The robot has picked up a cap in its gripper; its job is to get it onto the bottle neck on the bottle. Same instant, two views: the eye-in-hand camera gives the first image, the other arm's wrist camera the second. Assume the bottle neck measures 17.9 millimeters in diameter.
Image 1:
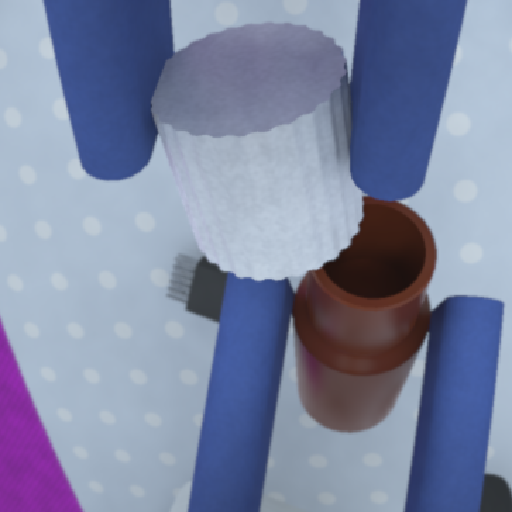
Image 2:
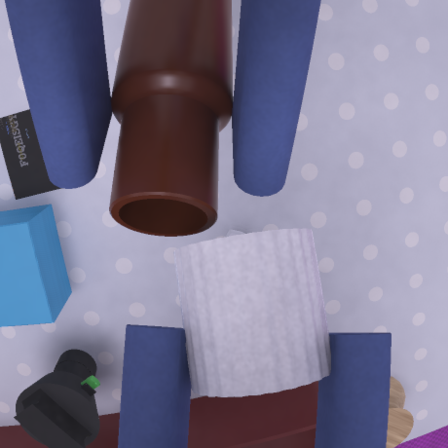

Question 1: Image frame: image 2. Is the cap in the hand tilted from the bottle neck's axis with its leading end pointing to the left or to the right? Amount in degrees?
left, 9°
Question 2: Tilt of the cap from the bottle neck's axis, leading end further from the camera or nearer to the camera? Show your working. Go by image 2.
If it were straight, the cap would be seen about 70° from end-on
It's seen about 84° from end-on
Its rear end leans 84 - 70 = 14° further from the camera, so its leading end points nearer to the camera
So: nearer
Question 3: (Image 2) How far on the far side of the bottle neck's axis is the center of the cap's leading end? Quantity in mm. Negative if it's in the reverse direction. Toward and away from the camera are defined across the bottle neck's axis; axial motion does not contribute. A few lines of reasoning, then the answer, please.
Image 2: leading end at (243, 242), bottle neck at (163, 217)
Image 1: leading end at (277, 213), bottle neck at (372, 249)
Let g be the gap along the axis, d the offset away from image 2's camera, and s the offset to the right in image 2
s ≈ 13.3 mm
In image 2 it looks 3.2 mm out along the axis: 0.92 g + 0.39 d - 0.04 s = 3.2
In image 1 it looks 2.6 mm out along the axis: 0.46 g + 0.89 d - 0.04 s = 2.6
Solving: g = 3.3 mm, d = 1.8 mm
So: 1.8
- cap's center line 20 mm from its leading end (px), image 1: (250, 93)
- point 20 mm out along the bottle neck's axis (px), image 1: (386, 167)
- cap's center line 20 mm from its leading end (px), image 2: (260, 362)
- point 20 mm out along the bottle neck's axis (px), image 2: (155, 339)
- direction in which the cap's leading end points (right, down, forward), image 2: [-0.13, -0.95, 0.29]
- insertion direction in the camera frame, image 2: [0.03, -0.86, 0.50]
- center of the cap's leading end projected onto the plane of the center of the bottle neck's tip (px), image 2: (242, 224)
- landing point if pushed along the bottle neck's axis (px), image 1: (278, 225)
